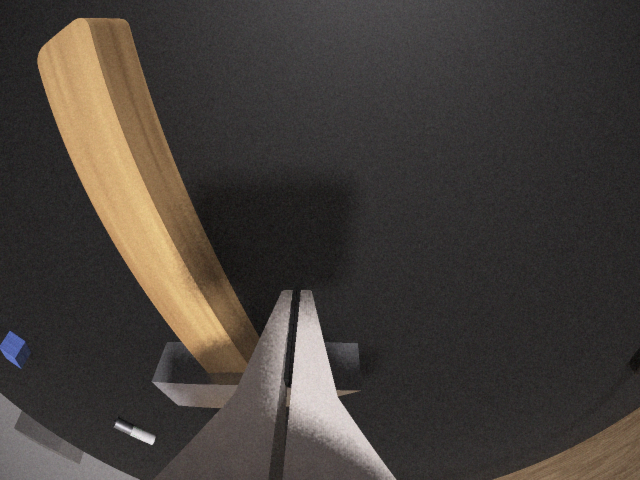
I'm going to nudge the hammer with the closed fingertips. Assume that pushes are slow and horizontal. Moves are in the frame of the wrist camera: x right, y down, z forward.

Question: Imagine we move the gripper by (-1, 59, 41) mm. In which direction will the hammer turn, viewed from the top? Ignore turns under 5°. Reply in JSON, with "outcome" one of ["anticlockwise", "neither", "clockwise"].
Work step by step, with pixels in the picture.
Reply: The push goes from (297, 293) to (303, 395).
In the picture, it goes mostly down.
The center of mass is at (231, 367). Projected to the push's height, it's at (228, 382).
The push's line passes right of the center of mass.
Pushing down, right of the center of mass, turns it clockwise.
Answer: {"outcome": "clockwise"}

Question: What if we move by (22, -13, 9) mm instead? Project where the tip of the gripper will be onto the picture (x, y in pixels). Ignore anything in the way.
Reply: (363, 251)

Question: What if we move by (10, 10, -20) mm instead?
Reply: (330, 343)

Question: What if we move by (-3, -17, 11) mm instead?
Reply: (291, 240)

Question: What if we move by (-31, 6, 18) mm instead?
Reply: (222, 299)

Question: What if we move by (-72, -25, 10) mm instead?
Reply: (122, 219)

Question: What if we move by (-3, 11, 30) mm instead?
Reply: (294, 306)
